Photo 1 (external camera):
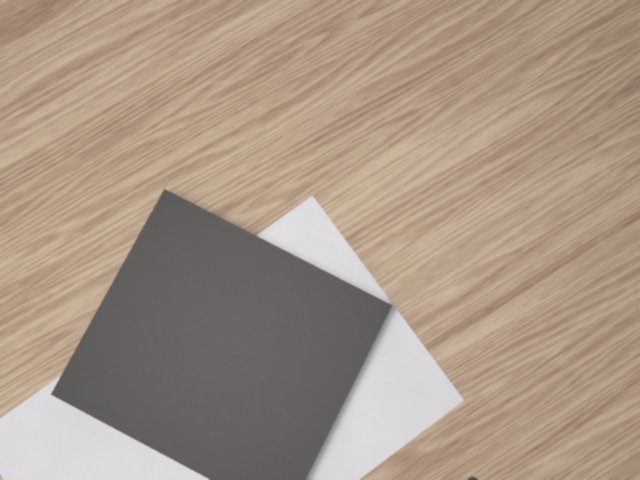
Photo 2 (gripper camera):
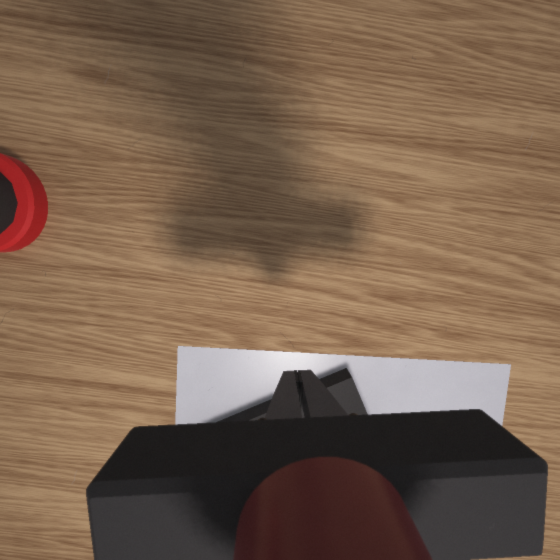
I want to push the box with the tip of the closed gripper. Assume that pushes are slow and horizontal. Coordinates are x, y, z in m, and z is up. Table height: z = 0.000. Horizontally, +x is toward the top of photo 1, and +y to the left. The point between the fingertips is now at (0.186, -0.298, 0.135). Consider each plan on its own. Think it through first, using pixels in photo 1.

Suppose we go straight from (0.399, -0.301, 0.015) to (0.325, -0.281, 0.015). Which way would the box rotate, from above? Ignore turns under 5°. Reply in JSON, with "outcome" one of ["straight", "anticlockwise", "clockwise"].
Center of mass: (224, 349)
Path: (381, 241) to (358, 332)
Looking along the push, its line passes 0.101 m left of the center of mass.
Pushing on the left turns it clockwise.
Answer: {"outcome": "clockwise"}

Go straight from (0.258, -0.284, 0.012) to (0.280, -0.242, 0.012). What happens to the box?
Center of mass: (224, 349)
Path: (362, 417) to (309, 390)
Looking along the push, its line passes 0.003 m right of the center of mass.
That leaves almost no lever to turn it.
Answer: It slides along with almost no turn.

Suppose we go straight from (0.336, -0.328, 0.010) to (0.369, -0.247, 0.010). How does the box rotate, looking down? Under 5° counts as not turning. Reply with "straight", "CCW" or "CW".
Center of mass: (224, 349)
Path: (415, 319) to (315, 279)
Looking along the push, its line passes 0.081 m right of the center of mass.
Pushing on the right turns it counterclockwise.
Answer: CCW

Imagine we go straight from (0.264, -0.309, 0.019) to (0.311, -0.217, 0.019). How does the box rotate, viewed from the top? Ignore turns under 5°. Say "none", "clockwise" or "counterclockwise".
Center of mass: (224, 349)
Path: (394, 410) to (278, 350)
Looking along the push, its line passes 0.019 m right of the center of mass.
Pushing on the right turns it counterclockwise.
Answer: counterclockwise

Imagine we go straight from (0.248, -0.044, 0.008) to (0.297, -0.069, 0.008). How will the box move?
Center of mass: (224, 349)
Path: (60, 430) to (95, 368)
Looking along the push, its line passes 0.086 m left of the center of mass.
Pushing on the left turns it clockwise.
Answer: It slides, and turns clockwise by about 15° (seen from above).

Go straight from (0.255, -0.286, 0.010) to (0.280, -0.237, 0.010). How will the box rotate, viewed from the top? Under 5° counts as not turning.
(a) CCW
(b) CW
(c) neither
Center of mass: (224, 349)
Path: (364, 421) to (303, 389)
Looking along the push, its line passes 0.001 m right of the center of mass.
That leaves almost no lever to turn it.
Answer: c
